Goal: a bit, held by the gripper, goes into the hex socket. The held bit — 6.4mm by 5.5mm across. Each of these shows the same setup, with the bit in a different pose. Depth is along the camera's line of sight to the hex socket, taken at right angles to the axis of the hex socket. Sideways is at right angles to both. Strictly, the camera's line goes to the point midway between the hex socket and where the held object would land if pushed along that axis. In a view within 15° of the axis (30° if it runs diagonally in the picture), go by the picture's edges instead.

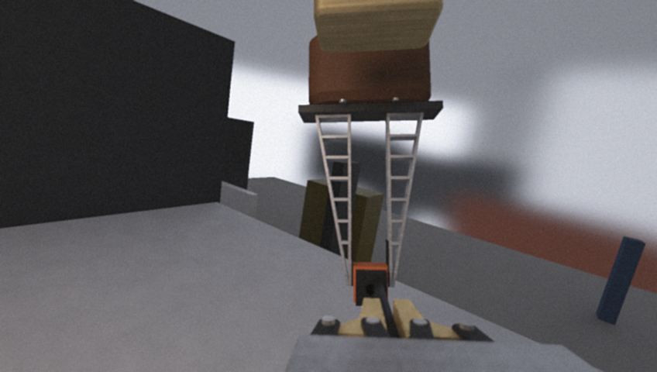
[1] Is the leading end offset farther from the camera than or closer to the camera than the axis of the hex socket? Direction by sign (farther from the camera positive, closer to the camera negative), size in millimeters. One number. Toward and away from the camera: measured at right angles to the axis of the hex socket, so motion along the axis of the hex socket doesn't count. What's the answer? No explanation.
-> -1.7
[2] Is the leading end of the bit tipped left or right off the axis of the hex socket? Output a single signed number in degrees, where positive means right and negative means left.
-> 0
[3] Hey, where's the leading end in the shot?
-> (378, 287)
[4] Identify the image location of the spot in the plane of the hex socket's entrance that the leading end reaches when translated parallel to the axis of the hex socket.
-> (377, 285)
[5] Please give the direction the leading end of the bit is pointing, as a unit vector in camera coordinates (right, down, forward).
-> [0.09, 0.04, 1.00]
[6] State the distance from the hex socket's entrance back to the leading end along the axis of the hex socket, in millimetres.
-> 2.6

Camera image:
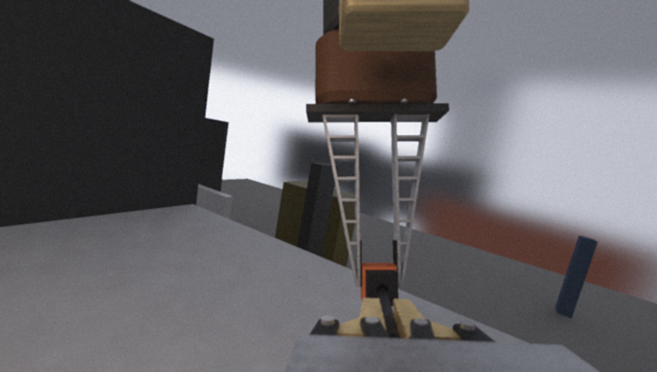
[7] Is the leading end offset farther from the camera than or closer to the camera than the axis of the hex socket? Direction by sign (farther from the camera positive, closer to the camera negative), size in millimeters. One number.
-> 0.7
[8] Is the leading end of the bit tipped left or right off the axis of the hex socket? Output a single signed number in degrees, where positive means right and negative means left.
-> 4
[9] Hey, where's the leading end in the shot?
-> (382, 293)
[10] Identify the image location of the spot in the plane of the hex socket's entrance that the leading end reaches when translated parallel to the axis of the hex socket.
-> (381, 292)
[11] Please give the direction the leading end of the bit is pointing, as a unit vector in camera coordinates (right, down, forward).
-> [0.13, 0.12, 0.98]
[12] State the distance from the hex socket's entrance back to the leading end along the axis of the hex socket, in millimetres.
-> 3.3

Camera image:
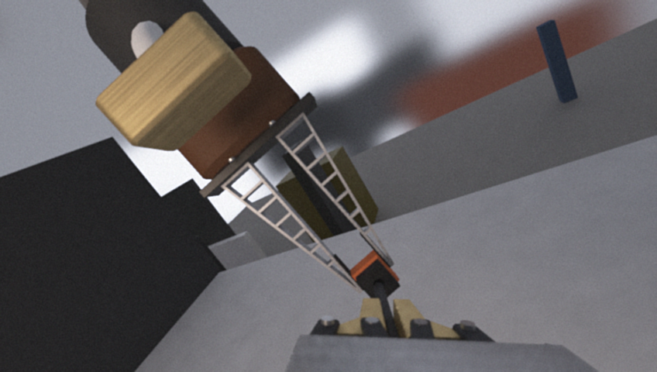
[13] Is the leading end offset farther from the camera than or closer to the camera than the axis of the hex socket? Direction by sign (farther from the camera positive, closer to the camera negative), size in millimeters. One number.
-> -2.3
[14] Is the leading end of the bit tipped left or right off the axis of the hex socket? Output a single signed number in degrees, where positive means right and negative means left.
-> 3
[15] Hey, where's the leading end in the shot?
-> (378, 287)
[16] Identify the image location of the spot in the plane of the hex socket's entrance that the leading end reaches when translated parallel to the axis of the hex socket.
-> (376, 281)
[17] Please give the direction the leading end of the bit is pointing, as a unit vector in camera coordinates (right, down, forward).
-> [0.09, 0.04, 1.00]
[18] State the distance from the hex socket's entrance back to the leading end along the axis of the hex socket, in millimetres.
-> 7.8

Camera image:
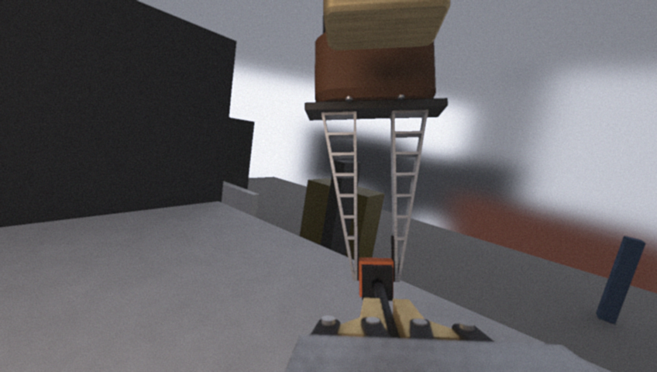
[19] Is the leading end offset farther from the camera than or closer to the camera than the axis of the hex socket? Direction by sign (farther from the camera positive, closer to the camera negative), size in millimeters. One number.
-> 0.0
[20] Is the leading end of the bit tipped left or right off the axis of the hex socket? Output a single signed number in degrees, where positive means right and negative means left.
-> 0
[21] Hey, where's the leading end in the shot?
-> (378, 287)
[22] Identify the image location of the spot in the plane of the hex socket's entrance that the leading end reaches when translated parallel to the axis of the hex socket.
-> (377, 284)
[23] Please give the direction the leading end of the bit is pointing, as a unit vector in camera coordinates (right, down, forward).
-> [0.09, 0.04, 1.00]
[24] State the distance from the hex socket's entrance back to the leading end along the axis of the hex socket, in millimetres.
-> 5.6

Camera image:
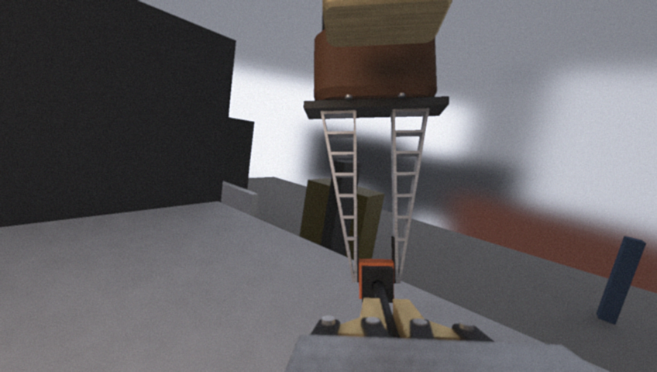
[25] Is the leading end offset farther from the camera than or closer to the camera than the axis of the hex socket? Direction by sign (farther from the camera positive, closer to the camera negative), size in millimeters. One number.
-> 0.0
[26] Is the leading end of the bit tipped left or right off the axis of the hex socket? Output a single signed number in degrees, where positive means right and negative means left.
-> 0
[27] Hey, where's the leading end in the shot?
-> (378, 287)
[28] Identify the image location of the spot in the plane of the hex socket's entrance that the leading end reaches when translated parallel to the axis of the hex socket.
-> (377, 285)
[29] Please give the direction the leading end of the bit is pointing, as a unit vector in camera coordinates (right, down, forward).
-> [0.09, 0.04, 1.00]
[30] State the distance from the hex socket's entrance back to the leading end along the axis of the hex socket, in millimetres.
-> 2.2

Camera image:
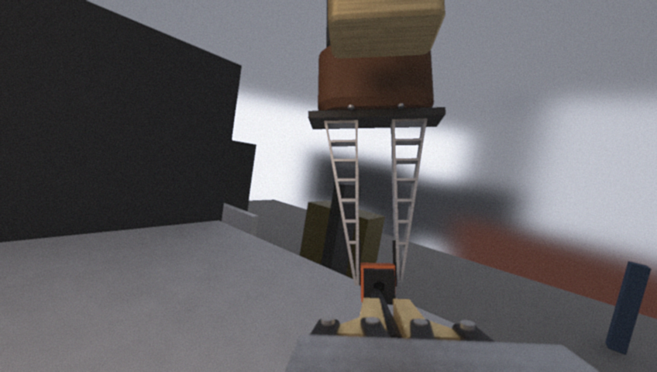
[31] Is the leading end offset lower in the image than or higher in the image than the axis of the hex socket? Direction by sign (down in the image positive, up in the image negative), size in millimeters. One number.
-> 2.2
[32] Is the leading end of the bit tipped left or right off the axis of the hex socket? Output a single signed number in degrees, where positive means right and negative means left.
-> -2
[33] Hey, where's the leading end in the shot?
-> (375, 293)
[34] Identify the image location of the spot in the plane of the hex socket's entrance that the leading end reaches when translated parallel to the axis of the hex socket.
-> (374, 291)
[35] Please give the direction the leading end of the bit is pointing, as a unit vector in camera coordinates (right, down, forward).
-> [0.06, 0.11, 0.99]
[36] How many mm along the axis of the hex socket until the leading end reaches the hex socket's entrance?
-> Unclear from nearly end-on: roughly 0 to 16 mm. A side view would help.

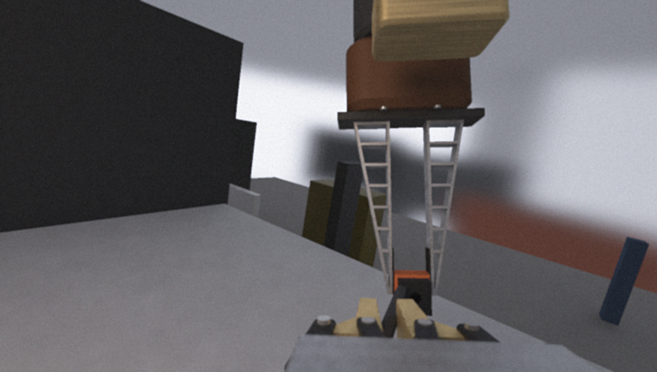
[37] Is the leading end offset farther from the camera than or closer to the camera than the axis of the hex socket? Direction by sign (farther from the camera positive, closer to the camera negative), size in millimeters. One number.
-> -10.4
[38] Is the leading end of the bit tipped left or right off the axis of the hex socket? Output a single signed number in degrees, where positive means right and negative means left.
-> 12
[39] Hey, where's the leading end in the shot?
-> (401, 289)
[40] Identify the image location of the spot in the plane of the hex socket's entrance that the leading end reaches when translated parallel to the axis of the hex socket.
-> (400, 286)
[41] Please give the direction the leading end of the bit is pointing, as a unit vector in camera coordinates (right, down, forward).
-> [0.33, 0.05, 0.94]
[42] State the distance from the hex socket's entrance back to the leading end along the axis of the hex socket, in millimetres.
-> 5.7
